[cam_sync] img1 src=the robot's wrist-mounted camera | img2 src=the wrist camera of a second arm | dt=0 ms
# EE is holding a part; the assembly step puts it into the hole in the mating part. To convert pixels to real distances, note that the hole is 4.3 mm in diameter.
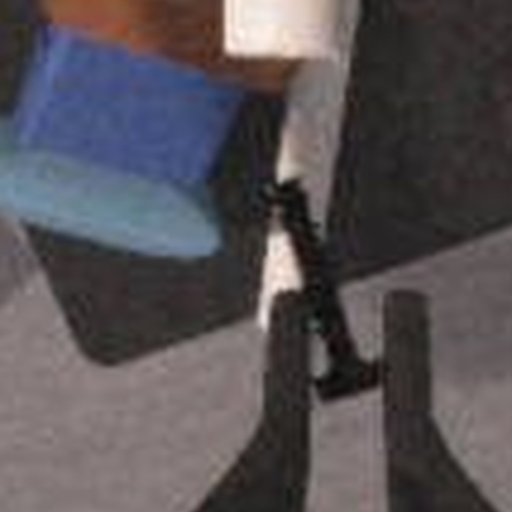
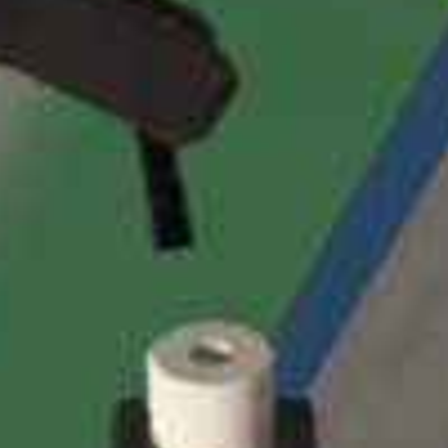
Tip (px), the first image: (284, 181)
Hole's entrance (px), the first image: (287, 55)
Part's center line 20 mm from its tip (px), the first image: (354, 390)
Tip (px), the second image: (175, 248)
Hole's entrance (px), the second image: (210, 353)
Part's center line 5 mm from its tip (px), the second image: (165, 194)
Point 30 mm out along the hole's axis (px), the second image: (202, 52)
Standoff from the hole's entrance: 12 mm
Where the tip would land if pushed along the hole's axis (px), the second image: (179, 357)
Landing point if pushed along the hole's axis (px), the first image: (285, 53)

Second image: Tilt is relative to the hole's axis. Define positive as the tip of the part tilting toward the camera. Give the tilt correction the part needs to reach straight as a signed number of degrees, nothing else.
-18

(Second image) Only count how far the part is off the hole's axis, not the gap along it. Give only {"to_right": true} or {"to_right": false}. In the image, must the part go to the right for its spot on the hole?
{"to_right": true}
